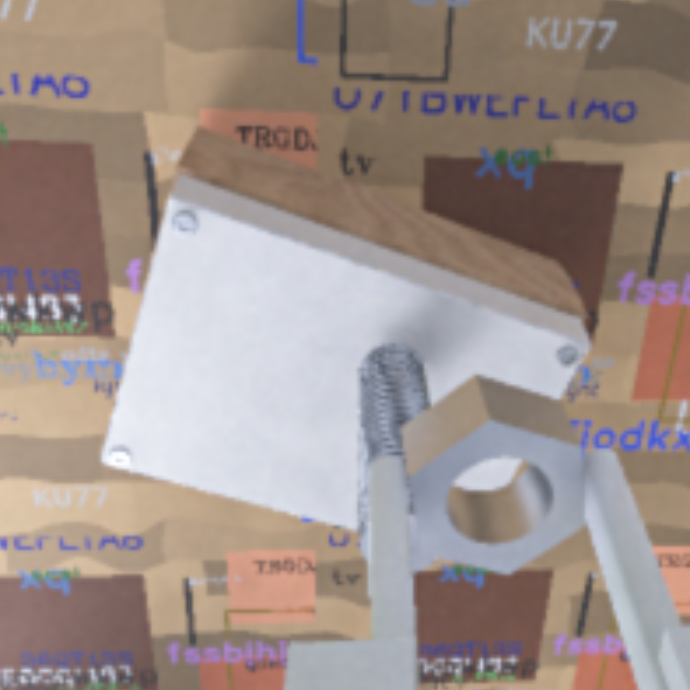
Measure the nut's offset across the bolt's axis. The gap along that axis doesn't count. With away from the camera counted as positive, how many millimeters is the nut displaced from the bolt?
-25.4 mm
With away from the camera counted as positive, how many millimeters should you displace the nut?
25.4 mm
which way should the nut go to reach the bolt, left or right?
left
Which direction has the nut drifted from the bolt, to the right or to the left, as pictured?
It has drifted to the right.
